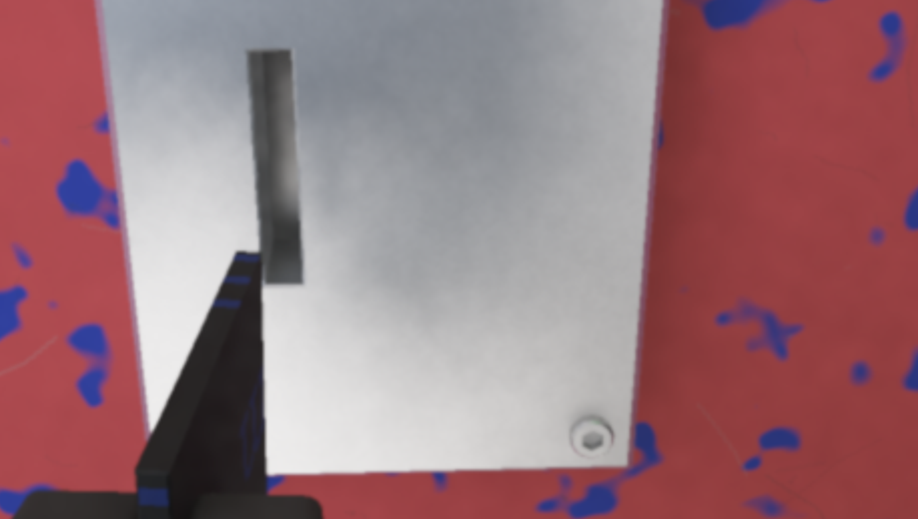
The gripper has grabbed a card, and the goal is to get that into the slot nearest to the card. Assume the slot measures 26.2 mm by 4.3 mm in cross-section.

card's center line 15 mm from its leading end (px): [218, 478]
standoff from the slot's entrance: 30.5 mm
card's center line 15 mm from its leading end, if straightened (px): [233, 478]
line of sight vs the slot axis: 21°
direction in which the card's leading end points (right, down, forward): [0.03, -0.42, 0.91]
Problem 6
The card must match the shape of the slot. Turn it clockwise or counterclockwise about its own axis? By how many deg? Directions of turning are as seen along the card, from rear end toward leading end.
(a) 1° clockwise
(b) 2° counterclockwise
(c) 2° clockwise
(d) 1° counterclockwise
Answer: b
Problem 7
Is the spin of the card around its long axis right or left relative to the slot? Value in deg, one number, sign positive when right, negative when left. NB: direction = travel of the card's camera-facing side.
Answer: 2
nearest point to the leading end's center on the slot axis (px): [247, 301]
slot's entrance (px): [277, 173]
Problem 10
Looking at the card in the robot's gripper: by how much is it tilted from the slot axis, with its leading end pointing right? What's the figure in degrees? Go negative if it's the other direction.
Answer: 4
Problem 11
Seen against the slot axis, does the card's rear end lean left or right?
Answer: left
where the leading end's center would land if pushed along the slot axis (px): [281, 237]
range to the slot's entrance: 13.2 cm
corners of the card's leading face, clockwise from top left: [236, 249], [262, 250], [268, 495], [245, 494]
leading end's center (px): [253, 378]
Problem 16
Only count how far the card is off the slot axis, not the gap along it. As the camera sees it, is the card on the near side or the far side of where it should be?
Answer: the far side
